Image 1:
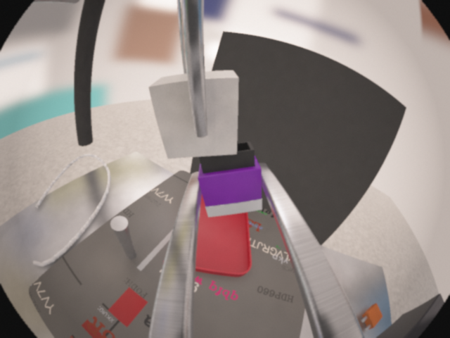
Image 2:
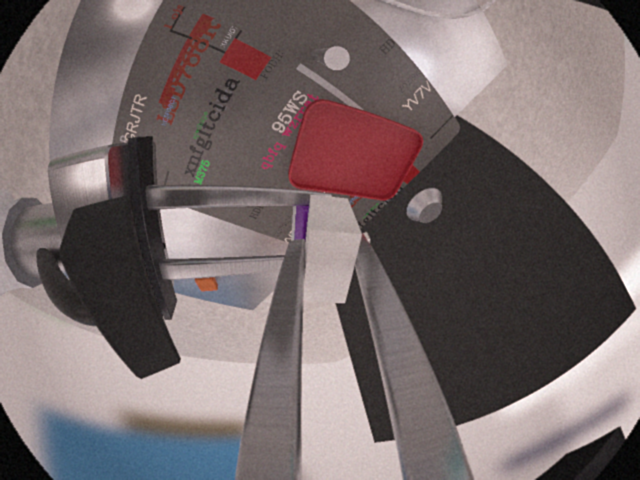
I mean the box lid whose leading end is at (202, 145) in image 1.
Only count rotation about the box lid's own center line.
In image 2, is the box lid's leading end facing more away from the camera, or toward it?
Away
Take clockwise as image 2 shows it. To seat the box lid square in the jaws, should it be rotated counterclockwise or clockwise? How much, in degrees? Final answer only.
Counterclockwise, 13 deg
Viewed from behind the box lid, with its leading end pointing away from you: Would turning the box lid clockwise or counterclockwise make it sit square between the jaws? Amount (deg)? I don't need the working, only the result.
Counterclockwise, 13 deg
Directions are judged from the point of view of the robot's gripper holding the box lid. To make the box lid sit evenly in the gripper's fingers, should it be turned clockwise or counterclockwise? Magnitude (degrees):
Counterclockwise, 13 deg
